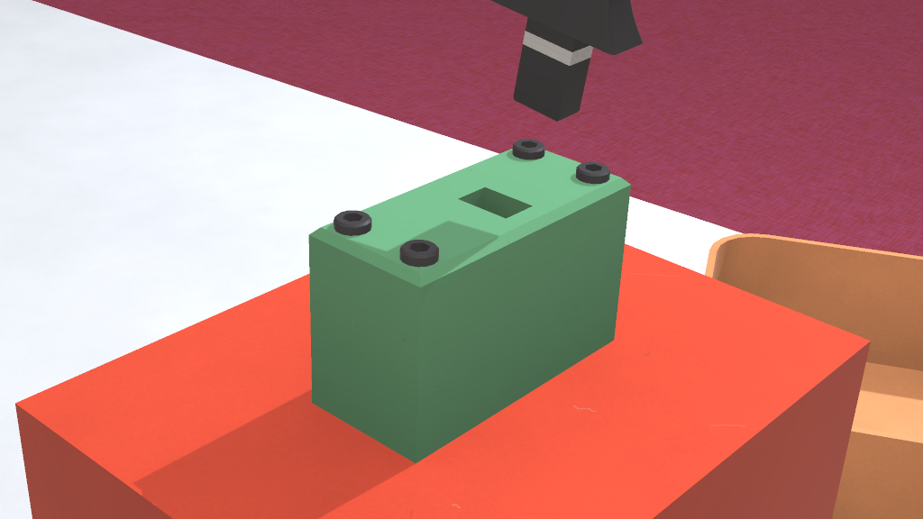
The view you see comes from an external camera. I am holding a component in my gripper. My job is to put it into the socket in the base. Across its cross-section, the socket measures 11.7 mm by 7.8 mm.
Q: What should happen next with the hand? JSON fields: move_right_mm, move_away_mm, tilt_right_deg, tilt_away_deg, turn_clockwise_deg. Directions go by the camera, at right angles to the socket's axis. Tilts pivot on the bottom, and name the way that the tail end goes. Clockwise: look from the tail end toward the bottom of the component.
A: {"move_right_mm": -8.1, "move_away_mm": -0.9, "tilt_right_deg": -6, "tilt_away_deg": 6, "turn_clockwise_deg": 2}
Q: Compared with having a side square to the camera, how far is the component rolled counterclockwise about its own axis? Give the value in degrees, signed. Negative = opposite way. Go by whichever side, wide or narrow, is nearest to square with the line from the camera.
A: -32
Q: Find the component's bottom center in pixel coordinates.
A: (545, 106)
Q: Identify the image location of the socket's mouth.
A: (495, 202)
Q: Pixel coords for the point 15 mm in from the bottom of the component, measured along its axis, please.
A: (561, 29)
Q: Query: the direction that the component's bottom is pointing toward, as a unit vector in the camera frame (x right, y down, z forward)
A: [-0.14, 0.83, 0.55]
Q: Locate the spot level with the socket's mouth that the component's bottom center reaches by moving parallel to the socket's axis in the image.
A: (538, 203)
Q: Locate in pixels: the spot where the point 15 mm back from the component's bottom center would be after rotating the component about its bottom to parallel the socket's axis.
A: (551, 25)
